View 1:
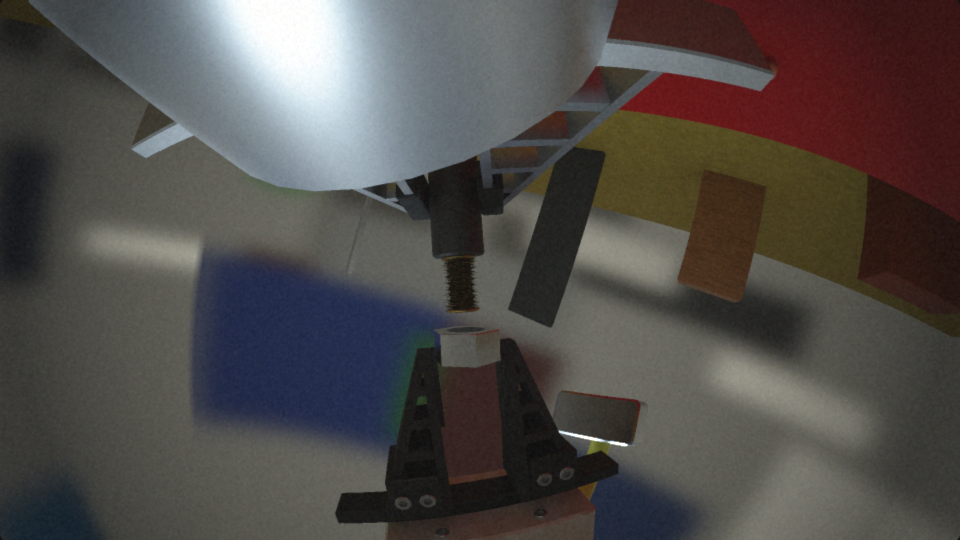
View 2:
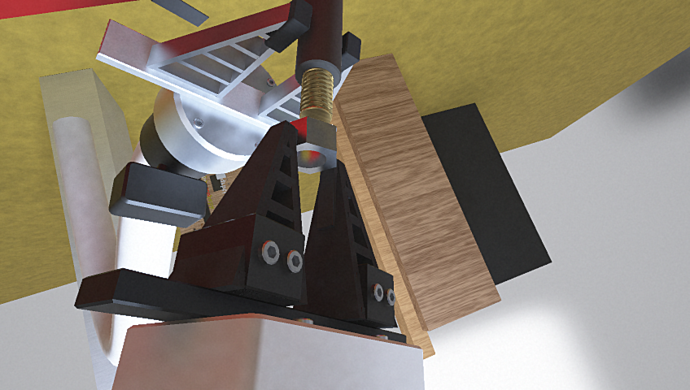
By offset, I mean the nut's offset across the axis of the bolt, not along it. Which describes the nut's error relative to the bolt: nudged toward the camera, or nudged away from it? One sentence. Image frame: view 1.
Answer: It's nudged toward the camera.
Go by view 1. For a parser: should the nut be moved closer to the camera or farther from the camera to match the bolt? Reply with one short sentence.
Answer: It should be moved farther from the camera.
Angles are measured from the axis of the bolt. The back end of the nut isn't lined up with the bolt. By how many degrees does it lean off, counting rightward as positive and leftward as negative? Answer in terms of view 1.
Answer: -2°
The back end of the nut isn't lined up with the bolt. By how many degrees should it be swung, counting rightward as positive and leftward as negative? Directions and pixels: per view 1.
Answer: +2°
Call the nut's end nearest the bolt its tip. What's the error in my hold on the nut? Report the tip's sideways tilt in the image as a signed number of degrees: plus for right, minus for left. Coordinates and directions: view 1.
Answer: 2°
